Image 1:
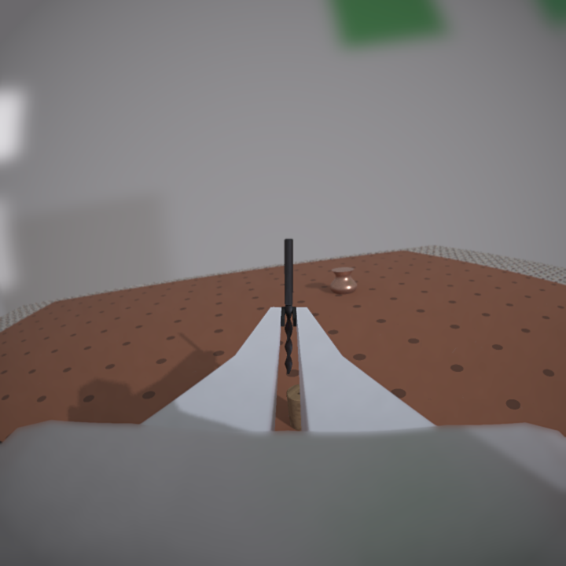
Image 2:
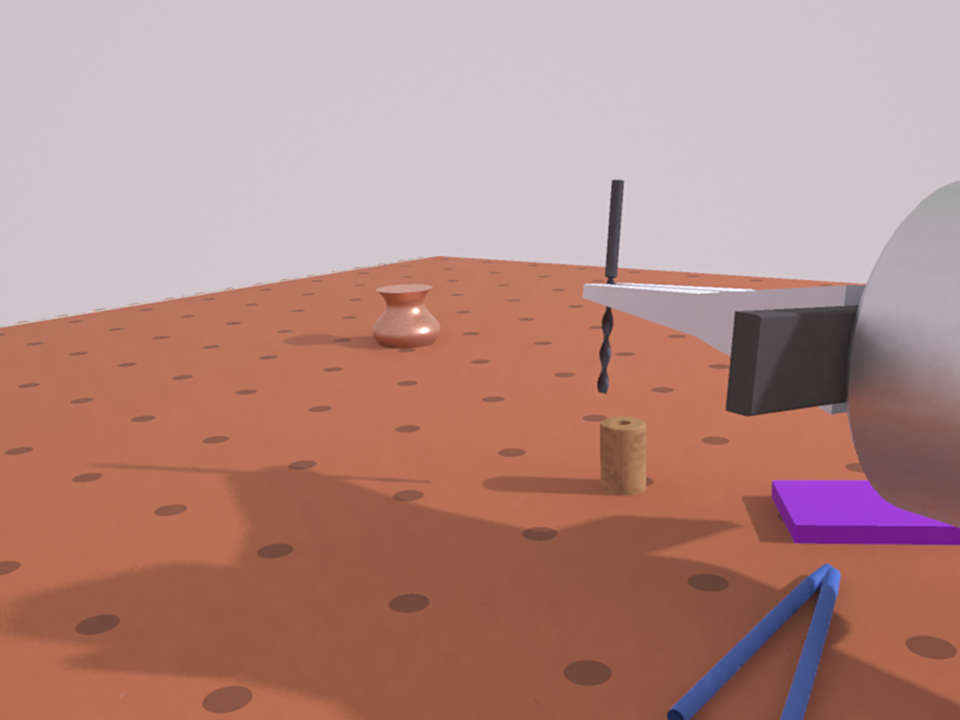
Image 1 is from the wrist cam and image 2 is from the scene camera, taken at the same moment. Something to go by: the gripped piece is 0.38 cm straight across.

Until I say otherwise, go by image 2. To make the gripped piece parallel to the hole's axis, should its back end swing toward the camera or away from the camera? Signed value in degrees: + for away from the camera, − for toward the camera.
-3
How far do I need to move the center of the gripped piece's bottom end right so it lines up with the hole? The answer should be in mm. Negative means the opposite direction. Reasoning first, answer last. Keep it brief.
Bottom at x=602, y=392, hole at x=622, y=422
Gap along the axis ≈ 9.9 mm
Pushed straight in, it lands at x=602, y=423
Its miss has a component of 20.3 px left
Scale that way ≈ 3.26 px/mm
Offset = 20.3 / 3.26 = 6.2 mm
=> 6.2
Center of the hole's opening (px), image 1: x=300, y=391
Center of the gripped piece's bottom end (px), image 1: x=288, y=372
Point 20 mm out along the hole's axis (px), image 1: x=297, y=357
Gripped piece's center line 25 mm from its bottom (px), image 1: x=288, y=326
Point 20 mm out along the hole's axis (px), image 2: x=622, y=359
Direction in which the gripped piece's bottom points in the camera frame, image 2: [-0.05, 0.98, 0.18]
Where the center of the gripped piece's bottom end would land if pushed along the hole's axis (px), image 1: x=290, y=388
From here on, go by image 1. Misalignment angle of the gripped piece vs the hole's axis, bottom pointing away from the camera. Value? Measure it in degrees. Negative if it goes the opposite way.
1
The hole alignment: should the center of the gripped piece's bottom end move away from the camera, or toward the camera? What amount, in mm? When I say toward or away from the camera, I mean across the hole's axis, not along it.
Toward, 3.8 mm
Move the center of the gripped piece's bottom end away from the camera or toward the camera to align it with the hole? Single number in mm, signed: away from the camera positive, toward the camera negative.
-3.8
